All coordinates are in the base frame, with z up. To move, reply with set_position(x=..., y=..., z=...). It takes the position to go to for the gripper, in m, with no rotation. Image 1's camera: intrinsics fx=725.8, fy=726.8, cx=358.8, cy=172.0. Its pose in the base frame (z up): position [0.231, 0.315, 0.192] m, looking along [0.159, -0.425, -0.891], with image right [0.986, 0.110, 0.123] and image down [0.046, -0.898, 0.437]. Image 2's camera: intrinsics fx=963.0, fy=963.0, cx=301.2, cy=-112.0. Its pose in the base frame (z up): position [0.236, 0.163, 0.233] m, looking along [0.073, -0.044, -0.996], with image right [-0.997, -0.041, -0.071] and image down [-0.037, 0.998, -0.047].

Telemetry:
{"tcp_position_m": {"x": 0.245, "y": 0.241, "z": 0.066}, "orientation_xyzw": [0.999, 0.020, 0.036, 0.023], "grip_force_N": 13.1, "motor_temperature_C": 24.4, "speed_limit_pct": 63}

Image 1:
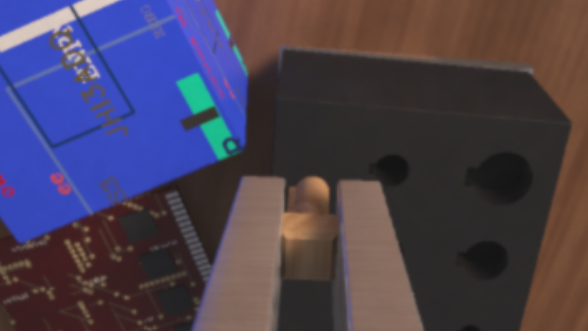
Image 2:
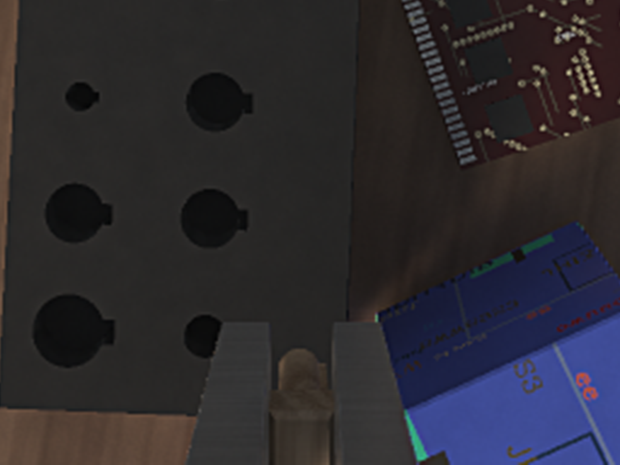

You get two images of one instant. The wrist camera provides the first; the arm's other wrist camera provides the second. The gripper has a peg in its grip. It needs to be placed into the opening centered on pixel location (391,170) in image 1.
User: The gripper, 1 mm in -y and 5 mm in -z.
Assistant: set_position(x=0.245, y=0.240, z=0.061)
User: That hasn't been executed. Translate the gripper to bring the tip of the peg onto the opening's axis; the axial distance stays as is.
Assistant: set_position(x=0.264, y=0.241, z=0.067)
